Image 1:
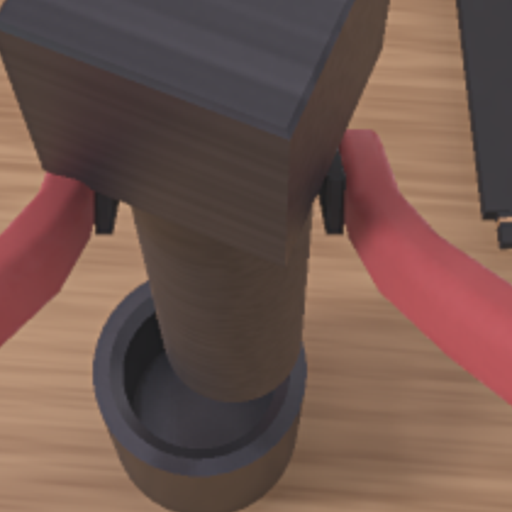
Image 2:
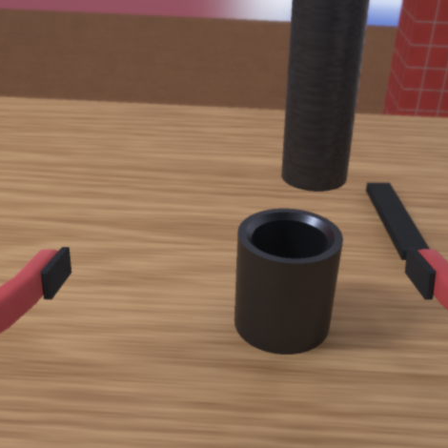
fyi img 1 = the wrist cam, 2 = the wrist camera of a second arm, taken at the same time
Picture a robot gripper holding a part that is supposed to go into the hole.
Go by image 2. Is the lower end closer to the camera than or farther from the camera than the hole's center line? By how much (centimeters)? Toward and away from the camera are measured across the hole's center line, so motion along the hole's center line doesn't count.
0.0 cm
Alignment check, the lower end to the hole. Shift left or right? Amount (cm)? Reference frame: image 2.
0.6 cm left
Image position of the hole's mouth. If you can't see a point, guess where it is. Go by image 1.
[199, 367]
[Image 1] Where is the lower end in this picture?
[232, 334]
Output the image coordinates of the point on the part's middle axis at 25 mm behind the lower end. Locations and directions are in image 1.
[228, 274]
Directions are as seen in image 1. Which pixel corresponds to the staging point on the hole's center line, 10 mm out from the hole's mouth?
[197, 349]
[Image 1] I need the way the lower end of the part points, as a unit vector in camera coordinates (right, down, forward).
[0.03, 0.44, 0.90]
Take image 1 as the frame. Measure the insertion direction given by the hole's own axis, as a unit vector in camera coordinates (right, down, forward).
[0.01, 0.43, 0.90]
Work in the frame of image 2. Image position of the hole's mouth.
[290, 233]
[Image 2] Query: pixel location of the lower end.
[313, 176]
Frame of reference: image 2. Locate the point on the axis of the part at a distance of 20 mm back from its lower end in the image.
[319, 113]
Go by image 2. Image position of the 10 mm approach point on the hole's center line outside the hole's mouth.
[292, 207]
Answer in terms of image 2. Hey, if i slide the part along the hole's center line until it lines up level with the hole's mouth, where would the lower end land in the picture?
[307, 235]
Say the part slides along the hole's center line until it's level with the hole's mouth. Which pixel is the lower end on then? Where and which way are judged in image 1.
[233, 374]
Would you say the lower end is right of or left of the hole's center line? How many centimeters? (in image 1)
0.5 cm right
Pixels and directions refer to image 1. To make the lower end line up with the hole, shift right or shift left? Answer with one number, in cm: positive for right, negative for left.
-0.5
